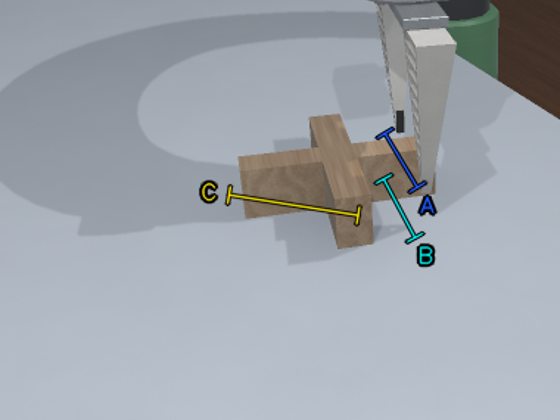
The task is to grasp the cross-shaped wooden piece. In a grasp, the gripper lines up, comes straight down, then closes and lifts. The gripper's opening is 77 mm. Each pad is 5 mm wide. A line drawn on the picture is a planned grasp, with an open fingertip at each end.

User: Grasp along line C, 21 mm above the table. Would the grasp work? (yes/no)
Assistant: no
